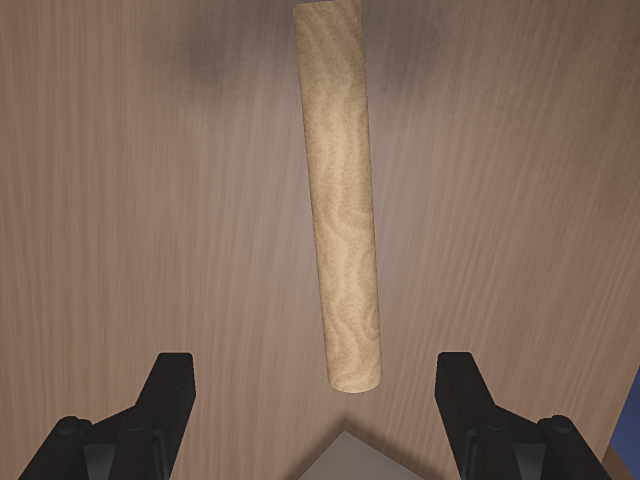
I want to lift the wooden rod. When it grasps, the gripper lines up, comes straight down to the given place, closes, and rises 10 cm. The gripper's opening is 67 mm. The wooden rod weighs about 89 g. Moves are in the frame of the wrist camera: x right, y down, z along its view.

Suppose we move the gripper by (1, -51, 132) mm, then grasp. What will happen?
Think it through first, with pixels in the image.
Open fingertips: (254, 212) and (385, 212)
Their height above the table: 13 mm
Way in: clear.
The fingers overlap it by 18 mm from their tips.
Width at the pads: 30 mm
Once gripped, the pads press on it head-on.
Weight: about 89 g
Center of mass: (342, 211), 1 mm horizontally from the middle of where it's gripped
The pads can hold that.
Answer: It's held firmly, and lifts cleanly.

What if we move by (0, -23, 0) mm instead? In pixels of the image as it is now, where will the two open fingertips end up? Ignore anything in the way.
(194, 291) and (435, 291)

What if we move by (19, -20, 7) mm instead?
(266, 300) and (497, 300)

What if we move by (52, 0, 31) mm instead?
(371, 352) and (572, 352)

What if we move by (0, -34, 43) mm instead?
(221, 250) and (410, 250)

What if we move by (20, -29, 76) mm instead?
(283, 260) and (446, 260)

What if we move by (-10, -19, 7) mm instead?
(165, 303) and (396, 303)

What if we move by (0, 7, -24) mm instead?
(172, 428) and (455, 427)
